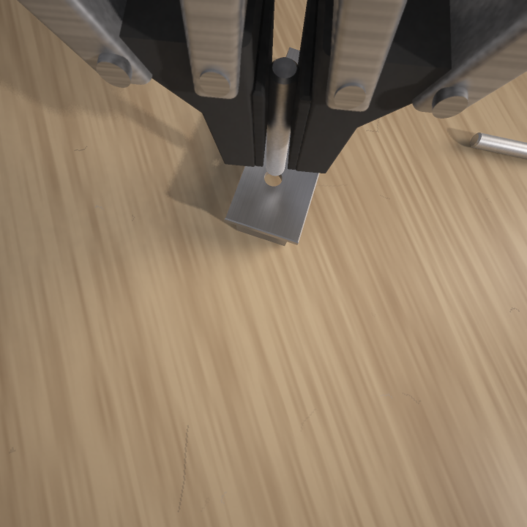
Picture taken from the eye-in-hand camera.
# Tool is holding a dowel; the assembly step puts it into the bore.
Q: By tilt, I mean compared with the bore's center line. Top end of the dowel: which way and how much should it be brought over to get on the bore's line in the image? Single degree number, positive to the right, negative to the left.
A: 3°

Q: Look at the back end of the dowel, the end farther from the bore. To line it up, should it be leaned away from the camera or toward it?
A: Away

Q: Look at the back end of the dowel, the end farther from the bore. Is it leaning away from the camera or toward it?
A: Toward it

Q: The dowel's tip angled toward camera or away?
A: away
